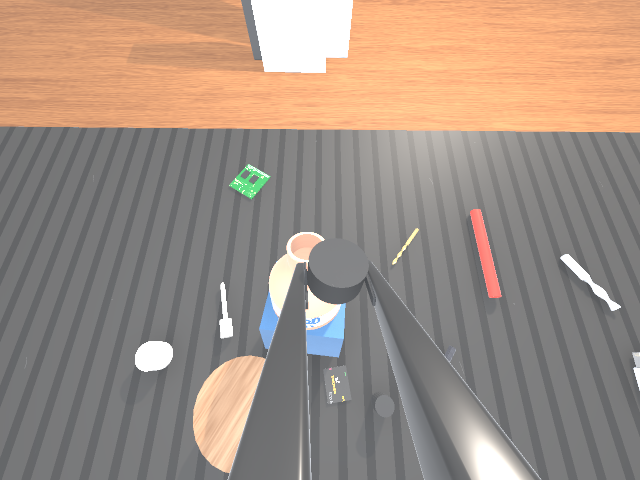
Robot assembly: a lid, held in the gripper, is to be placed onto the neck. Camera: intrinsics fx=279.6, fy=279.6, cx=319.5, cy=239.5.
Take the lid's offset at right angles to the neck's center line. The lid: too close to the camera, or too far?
Too close
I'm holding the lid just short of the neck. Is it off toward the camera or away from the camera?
It's off toward the camera.
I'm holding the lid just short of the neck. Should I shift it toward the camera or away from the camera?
I should shift it away from the camera.
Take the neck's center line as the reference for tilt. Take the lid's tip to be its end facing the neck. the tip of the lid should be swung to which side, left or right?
right
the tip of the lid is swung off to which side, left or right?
left
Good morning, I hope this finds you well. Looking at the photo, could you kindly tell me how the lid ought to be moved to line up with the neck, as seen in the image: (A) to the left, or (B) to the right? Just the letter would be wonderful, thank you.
A
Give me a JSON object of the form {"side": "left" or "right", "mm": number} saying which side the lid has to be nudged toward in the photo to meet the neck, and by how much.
{"side": "left", "mm": 16}
